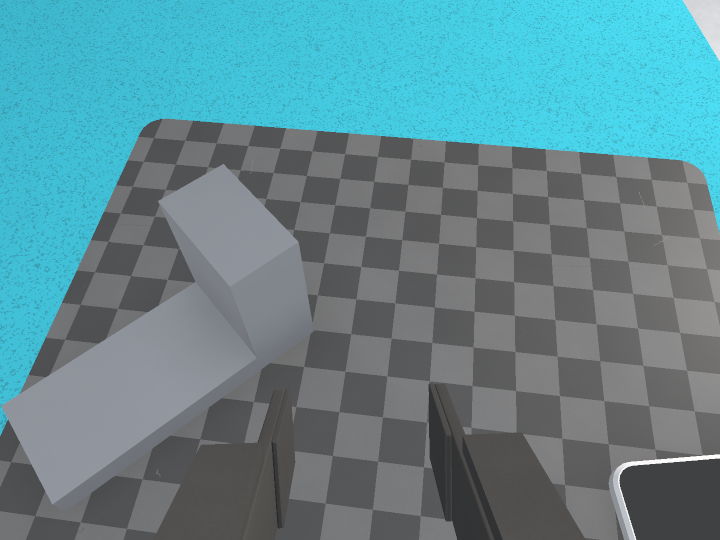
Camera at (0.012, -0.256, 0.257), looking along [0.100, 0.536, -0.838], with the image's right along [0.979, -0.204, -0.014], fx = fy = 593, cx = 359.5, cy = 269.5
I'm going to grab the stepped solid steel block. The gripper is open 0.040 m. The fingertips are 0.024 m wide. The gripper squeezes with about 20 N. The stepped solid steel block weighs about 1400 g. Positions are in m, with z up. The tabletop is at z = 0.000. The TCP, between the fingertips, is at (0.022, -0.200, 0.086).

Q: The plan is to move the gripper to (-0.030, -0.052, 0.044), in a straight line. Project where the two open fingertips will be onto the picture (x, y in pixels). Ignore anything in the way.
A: (149, 179) and (233, 176)

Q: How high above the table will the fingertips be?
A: 0.044 m

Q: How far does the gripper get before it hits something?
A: About 0.073 m
